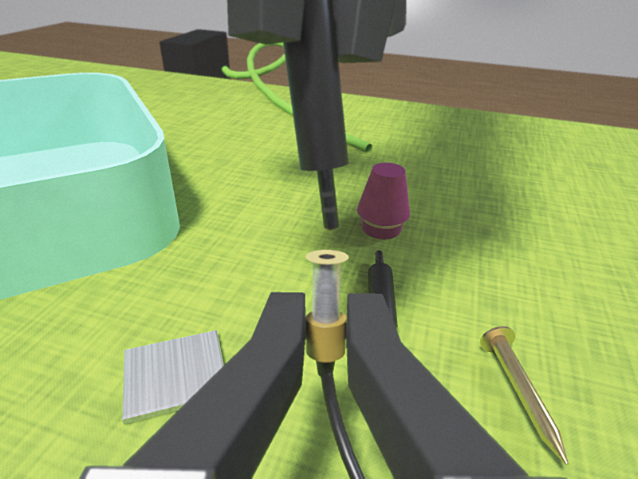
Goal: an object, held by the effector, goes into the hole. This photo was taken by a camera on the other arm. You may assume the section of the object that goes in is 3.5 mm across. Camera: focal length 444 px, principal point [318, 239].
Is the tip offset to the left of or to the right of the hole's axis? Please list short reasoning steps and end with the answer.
Tip at [331, 228], hole at [327, 256]
Gap along the axis ≈ 6.4 mm
Pushed straight in, it lands at [331, 255]
Its miss has a component of 4.3 px right
Scale that way ≈ 4.44 px/mm
Offset = 4.3 / 4.44 = 1.0 mm
Answer: right

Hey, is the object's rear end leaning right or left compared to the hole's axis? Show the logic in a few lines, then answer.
Tip at [331, 228]
30 mm back along its center line: [314, 86]
If it were straight, that would be at [334, 85]
The difference has a component of 19.3 px left
At about 4.97 px/mm, that's 19.3 / 4.97 = 3.9 mm
Its rear end leans asin(3.9 / 30) = 7° that way, so its tip points right
Answer: left

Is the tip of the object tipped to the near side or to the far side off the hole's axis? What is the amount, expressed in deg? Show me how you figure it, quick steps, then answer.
If it were straight, the object would be seen about 75° from end-on
It's seen about 72° from end-on
Its rear end leans 75 - 72 = 3° to the near side, so its tip points to the far side
Answer: far side, 3 degrees

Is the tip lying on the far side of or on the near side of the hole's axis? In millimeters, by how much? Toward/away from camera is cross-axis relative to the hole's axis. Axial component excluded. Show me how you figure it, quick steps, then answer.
Tip at [331, 228], hole at [327, 256]
Gap along the axis ≈ 6.4 mm
Pushed straight in, it lands at [331, 255]
Its miss has a component of 0.9 px to the far side
Scale that way ≈ 1.44 px/mm
Offset = 0.9 / 1.44 = 0.6 mm
Answer: far side, 0.6 mm

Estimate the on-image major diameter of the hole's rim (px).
17 px

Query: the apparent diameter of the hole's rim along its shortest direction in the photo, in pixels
6 px

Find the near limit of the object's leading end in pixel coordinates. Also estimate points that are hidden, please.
[331, 230]

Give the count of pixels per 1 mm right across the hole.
4.5

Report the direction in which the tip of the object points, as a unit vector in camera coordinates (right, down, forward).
[0.12, 0.94, 0.32]
